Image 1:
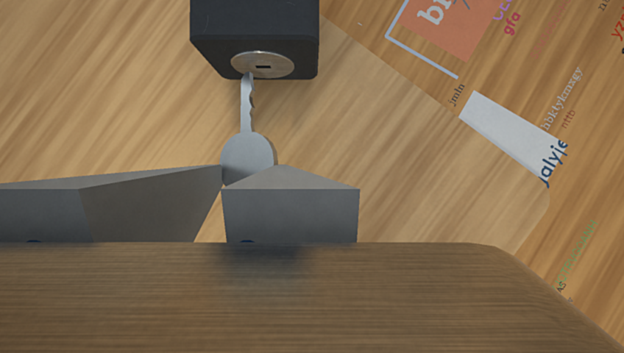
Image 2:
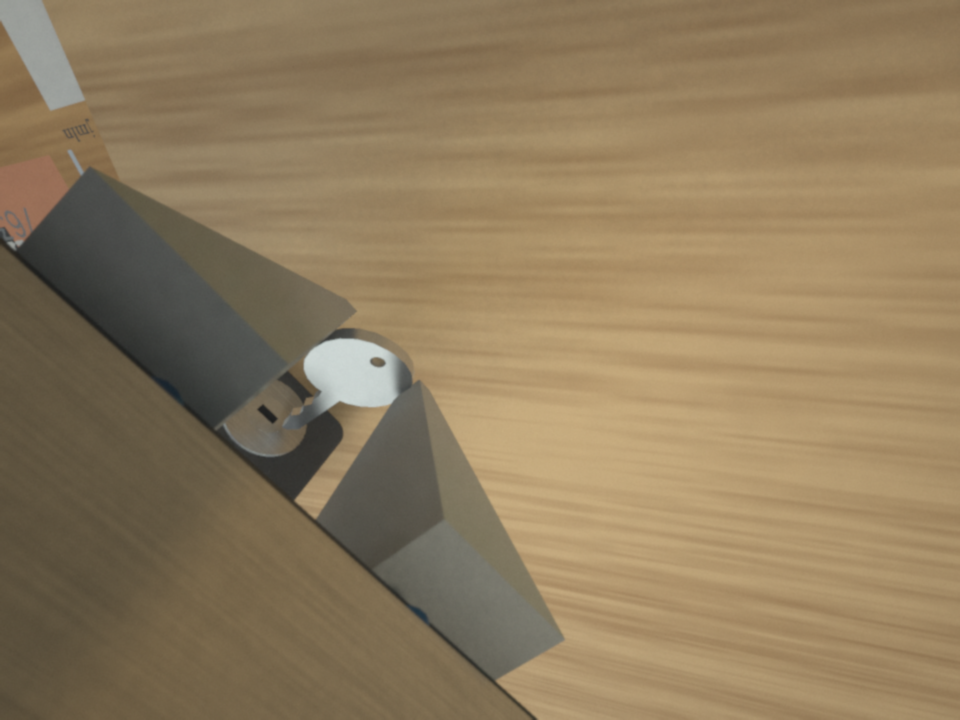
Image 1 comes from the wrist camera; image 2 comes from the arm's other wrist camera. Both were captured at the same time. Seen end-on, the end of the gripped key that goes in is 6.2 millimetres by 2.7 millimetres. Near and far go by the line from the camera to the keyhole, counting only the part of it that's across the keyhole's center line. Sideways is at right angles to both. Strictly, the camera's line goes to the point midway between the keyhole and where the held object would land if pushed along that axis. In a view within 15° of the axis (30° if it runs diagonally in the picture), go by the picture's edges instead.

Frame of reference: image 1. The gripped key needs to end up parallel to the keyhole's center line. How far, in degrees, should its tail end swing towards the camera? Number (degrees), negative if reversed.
-2
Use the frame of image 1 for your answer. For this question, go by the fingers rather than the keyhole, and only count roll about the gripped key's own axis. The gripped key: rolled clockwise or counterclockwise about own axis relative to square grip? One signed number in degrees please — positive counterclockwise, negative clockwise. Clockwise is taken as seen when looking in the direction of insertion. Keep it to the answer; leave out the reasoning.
+22
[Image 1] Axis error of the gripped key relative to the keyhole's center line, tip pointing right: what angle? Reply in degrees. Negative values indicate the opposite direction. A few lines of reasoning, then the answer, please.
Tip at (249, 72)
30 mm back along its center line: (248, 141)
If it were straight, that would be at (248, 142)
The difference has a component of 0.7 px left
At about 2.39 px/mm, that's 0.7 / 2.39 = 0.3 mm
Its tail end leans asin(0.3 / 30) = 1° that way, so its tip points right
=> +1
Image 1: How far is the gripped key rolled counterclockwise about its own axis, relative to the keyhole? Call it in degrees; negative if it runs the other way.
+22
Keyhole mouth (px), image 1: (263, 66)
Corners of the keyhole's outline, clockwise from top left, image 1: (255, 65), (270, 65), (271, 68), (256, 68)
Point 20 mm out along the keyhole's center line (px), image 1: (263, 112)
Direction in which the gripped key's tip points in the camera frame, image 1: [0.00, -1.00, 0.05]
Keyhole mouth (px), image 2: (267, 414)
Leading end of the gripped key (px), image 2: (286, 424)
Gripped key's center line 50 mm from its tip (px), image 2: (384, 352)
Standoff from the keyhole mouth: 2.7 mm
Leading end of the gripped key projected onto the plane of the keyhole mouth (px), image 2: (281, 428)
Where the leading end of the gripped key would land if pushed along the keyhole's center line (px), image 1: (249, 66)
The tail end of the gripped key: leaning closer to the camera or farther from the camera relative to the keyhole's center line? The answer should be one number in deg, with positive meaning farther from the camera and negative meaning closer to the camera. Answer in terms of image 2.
-2
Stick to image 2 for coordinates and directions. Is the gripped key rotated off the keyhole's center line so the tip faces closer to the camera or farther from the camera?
Farther
